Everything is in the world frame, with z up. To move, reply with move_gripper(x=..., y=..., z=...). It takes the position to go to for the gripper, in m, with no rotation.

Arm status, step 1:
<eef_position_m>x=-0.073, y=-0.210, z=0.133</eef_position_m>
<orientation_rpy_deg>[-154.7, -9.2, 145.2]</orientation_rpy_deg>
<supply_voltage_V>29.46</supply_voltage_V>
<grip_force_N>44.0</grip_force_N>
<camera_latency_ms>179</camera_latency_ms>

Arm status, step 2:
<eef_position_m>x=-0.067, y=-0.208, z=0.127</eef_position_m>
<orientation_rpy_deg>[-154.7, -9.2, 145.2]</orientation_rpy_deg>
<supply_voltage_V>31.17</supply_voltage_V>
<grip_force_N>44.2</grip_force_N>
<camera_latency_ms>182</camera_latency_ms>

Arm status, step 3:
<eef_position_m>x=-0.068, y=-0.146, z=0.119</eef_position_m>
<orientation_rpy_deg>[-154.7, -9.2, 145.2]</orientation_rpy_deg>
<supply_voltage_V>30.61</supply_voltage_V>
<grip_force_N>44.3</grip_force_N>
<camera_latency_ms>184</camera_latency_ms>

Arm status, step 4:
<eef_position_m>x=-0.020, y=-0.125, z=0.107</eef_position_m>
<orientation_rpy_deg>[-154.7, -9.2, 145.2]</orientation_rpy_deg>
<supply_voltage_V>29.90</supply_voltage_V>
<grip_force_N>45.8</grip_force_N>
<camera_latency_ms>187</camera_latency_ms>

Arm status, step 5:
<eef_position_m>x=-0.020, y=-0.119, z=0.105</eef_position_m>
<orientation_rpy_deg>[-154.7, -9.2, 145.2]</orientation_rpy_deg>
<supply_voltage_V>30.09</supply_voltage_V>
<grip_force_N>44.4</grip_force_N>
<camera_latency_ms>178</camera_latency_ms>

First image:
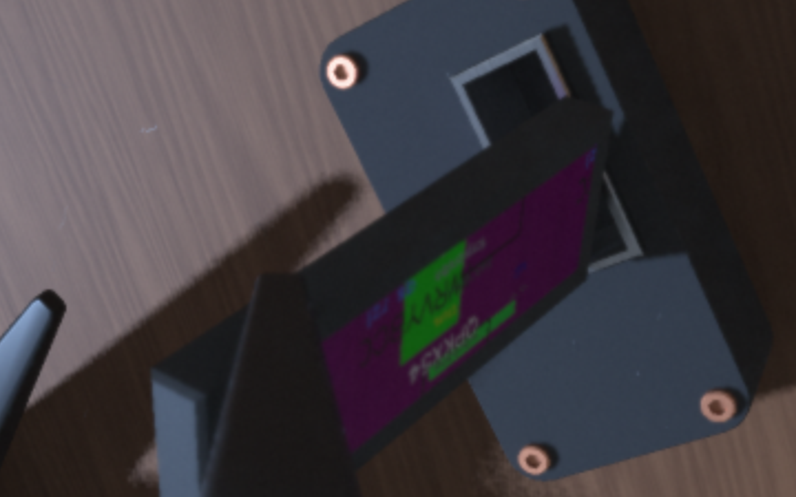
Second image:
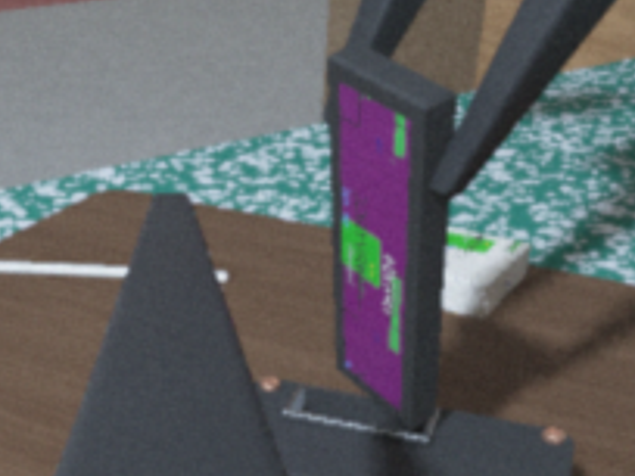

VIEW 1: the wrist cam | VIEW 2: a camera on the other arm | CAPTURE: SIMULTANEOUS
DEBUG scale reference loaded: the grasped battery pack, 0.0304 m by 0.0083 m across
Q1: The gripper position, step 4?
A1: x=-0.020, y=-0.125, z=0.107

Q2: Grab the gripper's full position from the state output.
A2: x=-0.020, y=-0.119, z=0.105
